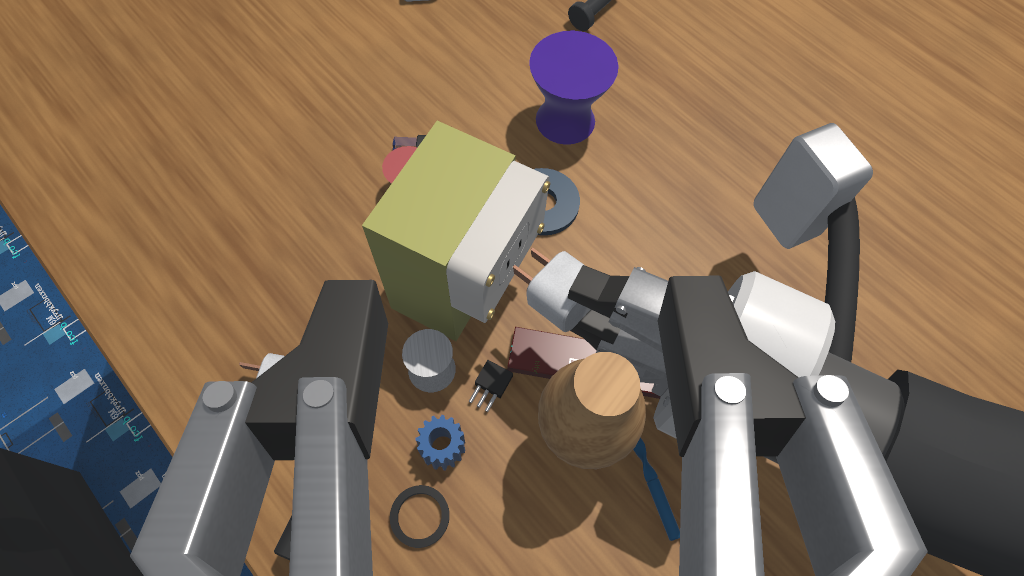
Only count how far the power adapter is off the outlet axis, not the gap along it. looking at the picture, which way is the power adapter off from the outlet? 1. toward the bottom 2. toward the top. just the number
1
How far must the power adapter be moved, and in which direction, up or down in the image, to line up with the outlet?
0.9 mm up
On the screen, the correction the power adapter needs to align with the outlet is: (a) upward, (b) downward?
(a) upward
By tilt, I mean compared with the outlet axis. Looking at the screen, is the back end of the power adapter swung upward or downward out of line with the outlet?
downward
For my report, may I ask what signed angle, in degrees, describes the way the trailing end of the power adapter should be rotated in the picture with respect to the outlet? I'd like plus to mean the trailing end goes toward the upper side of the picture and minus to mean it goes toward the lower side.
+10°
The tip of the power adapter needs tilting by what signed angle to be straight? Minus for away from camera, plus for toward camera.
+13°
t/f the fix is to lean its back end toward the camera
false
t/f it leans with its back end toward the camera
true
